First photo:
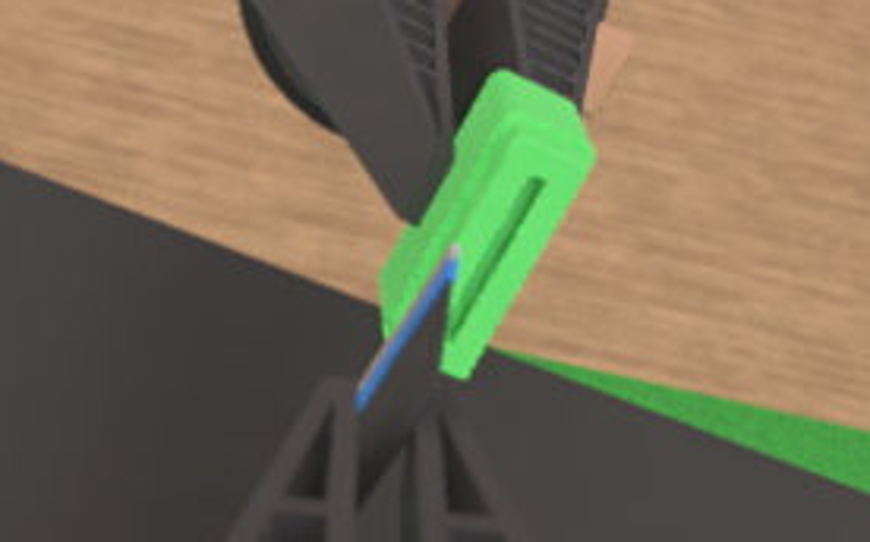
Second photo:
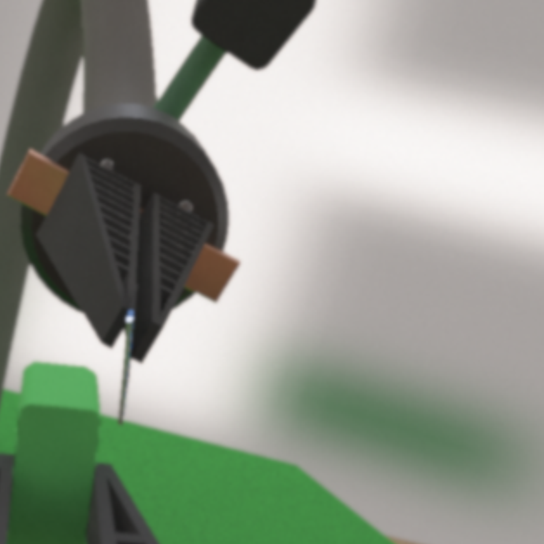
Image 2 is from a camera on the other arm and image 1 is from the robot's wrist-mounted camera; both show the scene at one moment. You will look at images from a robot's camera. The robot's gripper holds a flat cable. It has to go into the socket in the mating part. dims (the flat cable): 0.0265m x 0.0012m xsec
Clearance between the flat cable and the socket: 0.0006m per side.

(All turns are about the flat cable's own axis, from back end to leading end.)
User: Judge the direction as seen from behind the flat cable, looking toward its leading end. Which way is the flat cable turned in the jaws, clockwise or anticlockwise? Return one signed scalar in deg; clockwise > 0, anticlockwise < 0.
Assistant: 24
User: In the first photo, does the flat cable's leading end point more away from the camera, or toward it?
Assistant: away
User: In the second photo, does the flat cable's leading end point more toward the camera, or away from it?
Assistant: toward
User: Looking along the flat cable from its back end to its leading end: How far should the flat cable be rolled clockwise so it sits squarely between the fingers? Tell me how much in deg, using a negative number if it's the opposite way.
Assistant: -24
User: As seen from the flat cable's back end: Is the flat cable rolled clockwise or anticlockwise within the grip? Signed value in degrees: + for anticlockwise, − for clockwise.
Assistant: -24
